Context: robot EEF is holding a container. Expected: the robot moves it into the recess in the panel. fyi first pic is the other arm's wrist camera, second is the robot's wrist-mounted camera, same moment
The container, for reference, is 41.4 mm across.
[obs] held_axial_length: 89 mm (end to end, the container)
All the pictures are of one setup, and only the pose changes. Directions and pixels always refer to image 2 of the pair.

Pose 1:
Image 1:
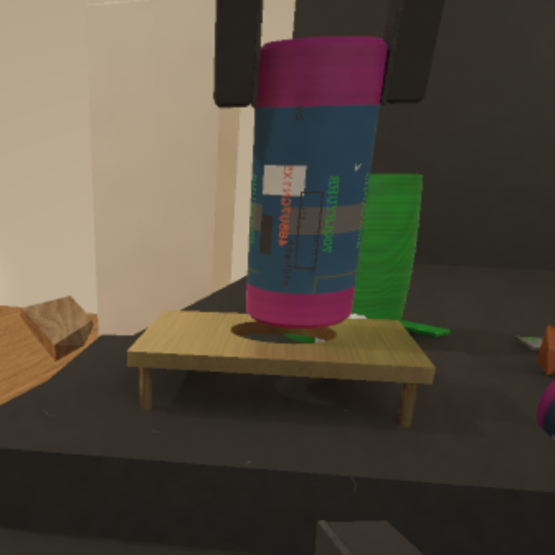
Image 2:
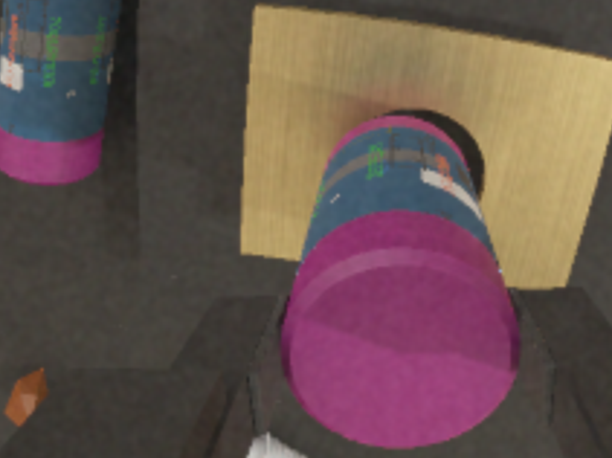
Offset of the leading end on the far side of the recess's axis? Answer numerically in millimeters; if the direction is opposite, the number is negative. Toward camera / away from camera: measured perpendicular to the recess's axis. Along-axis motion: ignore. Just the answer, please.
-1
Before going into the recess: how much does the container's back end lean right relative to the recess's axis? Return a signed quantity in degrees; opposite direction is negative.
2

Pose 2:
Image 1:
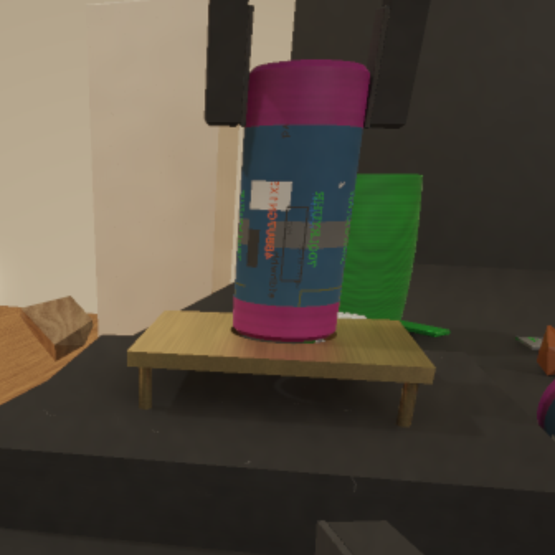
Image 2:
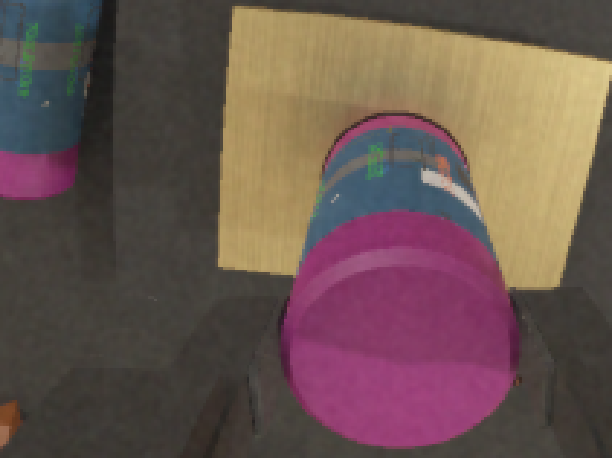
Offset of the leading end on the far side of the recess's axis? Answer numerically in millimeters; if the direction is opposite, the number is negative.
0
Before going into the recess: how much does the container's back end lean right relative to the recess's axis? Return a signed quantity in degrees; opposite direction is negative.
0

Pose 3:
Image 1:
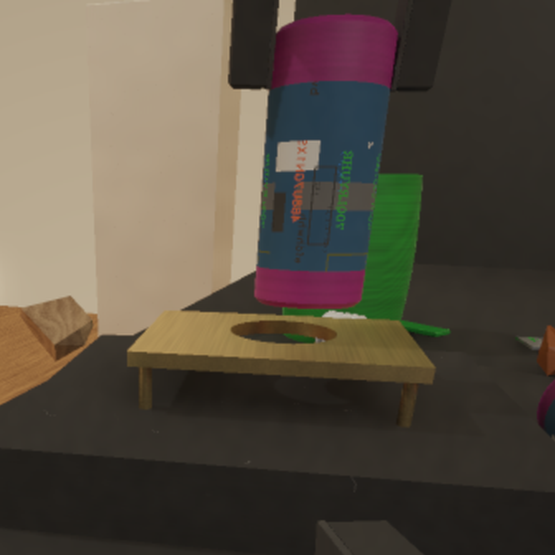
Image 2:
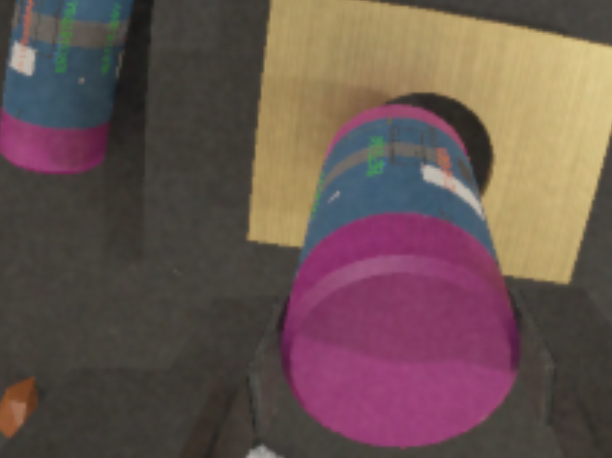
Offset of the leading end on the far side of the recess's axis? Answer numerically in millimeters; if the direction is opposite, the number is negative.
-1
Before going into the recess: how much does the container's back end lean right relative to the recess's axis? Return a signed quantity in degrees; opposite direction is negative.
0

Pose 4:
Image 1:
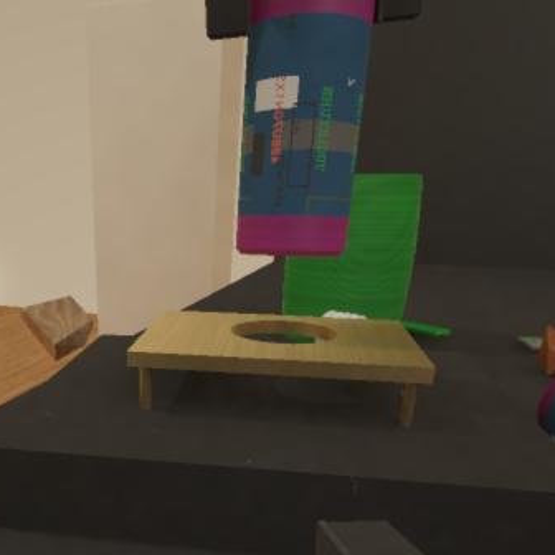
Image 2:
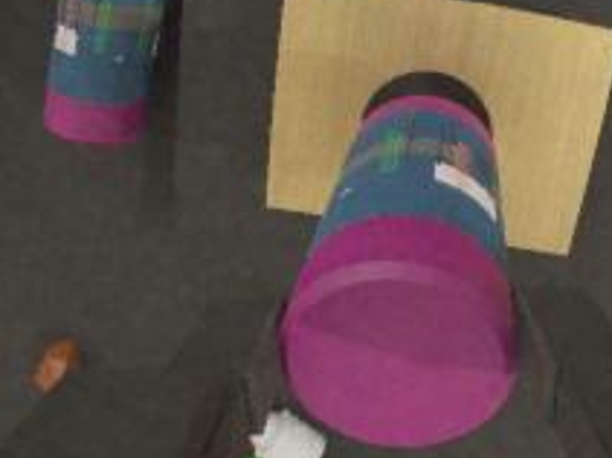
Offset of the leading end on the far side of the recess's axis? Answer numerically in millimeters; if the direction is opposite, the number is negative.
0
